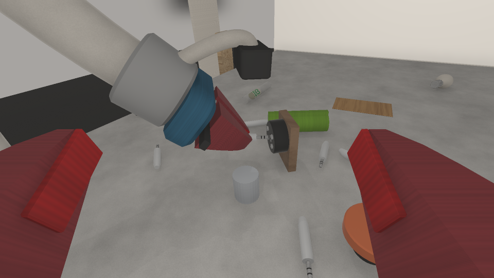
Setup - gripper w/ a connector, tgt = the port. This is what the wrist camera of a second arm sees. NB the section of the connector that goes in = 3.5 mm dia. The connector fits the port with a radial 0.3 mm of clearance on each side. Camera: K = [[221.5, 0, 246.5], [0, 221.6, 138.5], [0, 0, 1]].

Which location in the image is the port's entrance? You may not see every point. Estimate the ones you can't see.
(270, 138)
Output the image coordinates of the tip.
(268, 137)
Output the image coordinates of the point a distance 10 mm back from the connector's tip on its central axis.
(259, 137)
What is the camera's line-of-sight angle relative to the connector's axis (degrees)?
83°
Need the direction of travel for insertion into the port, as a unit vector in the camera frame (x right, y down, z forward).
[0.98, -0.14, 0.11]
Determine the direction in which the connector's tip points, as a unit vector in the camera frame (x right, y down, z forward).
[1.00, -0.01, 0.02]
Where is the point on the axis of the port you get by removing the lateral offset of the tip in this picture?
(269, 138)
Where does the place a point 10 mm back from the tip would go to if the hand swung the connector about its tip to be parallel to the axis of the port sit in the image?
(259, 138)
